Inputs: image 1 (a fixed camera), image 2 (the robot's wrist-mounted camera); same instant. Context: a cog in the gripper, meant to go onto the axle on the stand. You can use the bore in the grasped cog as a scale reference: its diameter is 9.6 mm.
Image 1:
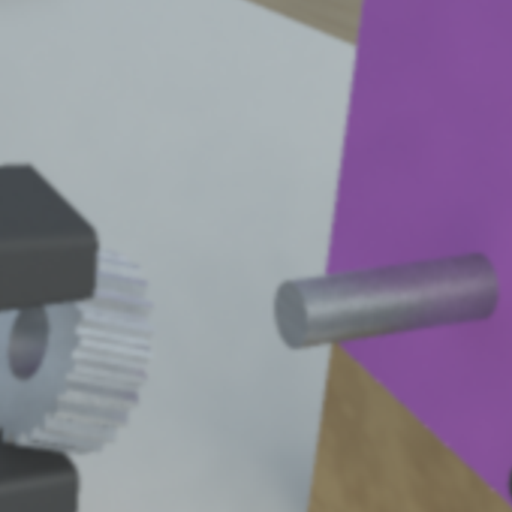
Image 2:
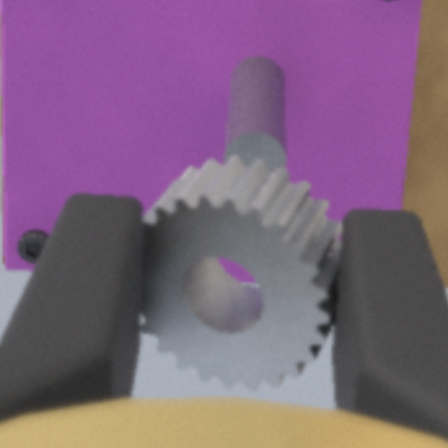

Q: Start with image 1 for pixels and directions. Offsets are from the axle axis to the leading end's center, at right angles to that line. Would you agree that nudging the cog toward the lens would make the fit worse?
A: Yes
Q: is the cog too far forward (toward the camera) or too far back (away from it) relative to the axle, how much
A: too far forward, 1.8 mm
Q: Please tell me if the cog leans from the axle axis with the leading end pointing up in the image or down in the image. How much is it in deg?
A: 17 degrees down
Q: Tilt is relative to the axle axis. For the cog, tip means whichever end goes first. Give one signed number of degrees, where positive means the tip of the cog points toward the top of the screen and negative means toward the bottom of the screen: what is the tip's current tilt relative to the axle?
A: -17
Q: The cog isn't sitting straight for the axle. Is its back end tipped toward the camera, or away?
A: Toward
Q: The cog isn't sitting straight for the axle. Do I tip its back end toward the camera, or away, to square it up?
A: Away
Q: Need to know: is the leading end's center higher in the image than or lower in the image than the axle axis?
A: lower
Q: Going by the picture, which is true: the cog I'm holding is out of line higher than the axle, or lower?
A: lower
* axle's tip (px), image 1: [290, 315]
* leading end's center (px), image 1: [98, 353]
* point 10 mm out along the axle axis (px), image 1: [219, 326]
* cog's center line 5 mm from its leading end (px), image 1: [62, 347]
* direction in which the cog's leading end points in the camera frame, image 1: [0.86, 0.12, 0.49]
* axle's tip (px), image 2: [255, 160]
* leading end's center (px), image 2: [252, 250]
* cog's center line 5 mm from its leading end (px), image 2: [237, 273]
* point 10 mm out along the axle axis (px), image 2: [253, 195]
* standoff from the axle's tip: 27.3 mm
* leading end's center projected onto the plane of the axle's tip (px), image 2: [255, 146]
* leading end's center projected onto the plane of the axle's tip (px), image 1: [298, 322]
